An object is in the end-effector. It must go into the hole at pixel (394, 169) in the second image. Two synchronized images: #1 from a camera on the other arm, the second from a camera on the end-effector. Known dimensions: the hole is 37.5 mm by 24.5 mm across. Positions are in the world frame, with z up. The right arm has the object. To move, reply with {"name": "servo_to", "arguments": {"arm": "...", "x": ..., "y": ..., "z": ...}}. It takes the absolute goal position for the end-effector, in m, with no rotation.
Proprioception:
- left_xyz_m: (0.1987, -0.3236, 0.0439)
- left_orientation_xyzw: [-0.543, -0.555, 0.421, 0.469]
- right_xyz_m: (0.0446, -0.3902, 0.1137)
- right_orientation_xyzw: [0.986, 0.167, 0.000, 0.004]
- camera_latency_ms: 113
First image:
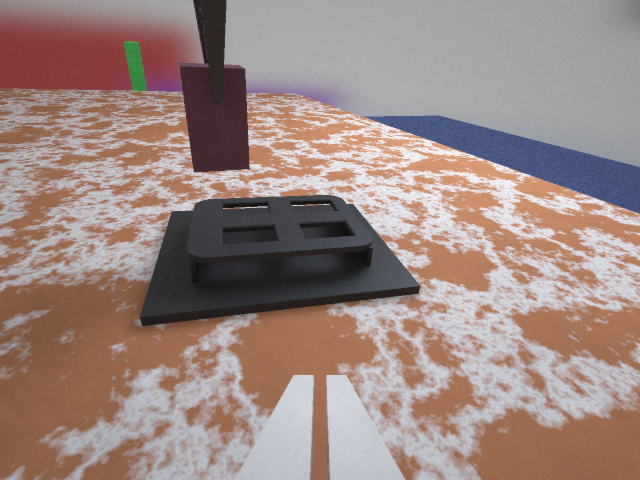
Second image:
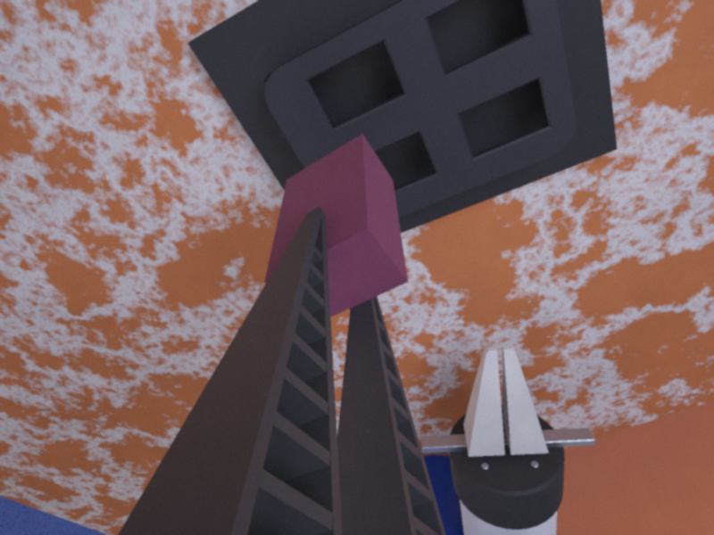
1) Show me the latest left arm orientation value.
[-0.543, -0.555, 0.421, 0.469]
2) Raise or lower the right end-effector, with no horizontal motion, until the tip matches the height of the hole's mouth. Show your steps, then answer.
Now at (0.0446, -0.3902, 0.1137)
Move by (0.0000, 0.0000, -0.0424)
x: 0.0446 + 0.0000 = 0.0446
y: -0.3902 + 0.0000 = -0.3902
z: 0.1137 - 0.0424 = 0.0713
=> {"name": "servo_to", "arguments": {"arm": "right", "x": 0.0446, "y": -0.3902, "z": 0.0713}}
